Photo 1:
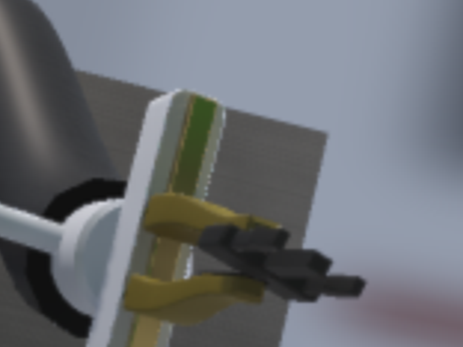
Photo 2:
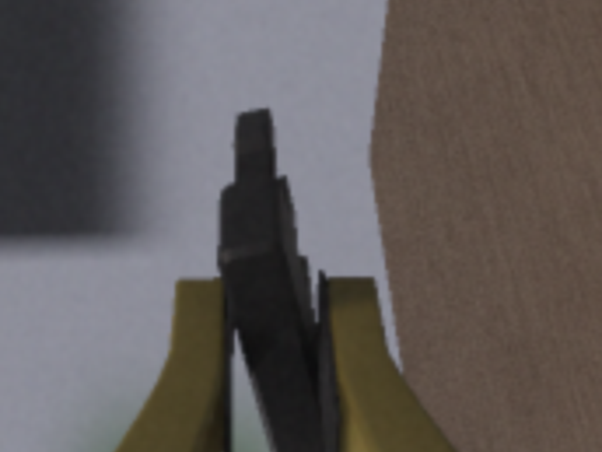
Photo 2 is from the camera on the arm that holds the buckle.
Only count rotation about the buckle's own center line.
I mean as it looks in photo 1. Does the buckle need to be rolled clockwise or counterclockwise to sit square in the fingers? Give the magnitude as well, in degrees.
counterclockwise, 14°
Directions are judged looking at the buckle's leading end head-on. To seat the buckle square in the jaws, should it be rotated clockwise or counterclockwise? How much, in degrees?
counterclockwise, 14°
